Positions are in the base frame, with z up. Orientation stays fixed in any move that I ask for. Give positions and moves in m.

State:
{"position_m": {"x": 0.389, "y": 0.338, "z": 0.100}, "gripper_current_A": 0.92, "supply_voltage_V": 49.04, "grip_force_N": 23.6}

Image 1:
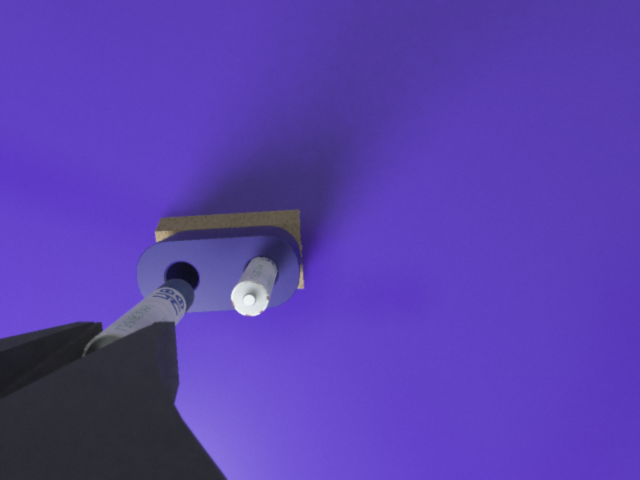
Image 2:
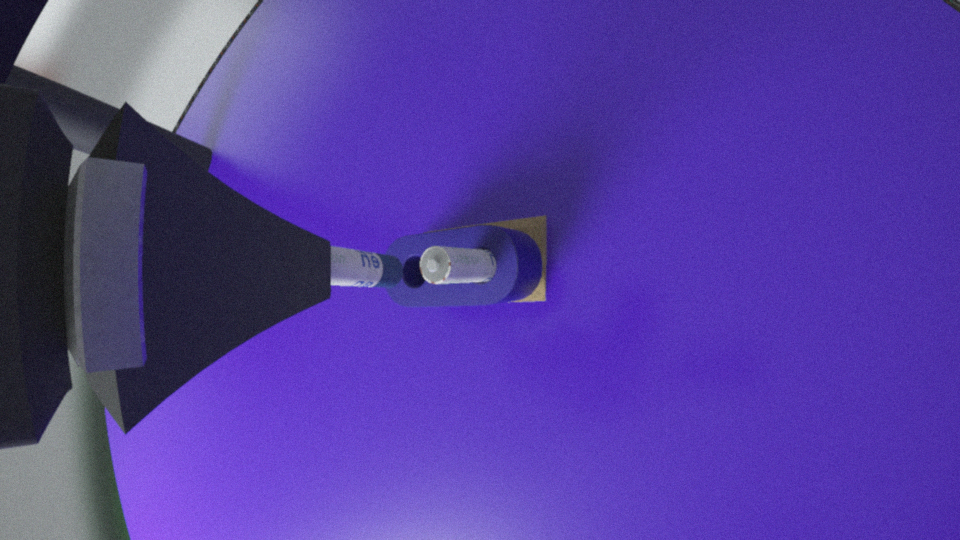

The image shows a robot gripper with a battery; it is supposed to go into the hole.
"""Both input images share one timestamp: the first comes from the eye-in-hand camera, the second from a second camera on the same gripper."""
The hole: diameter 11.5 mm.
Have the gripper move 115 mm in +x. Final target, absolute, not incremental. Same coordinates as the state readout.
{"x": 0.504, "y": 0.338, "z": 0.100}
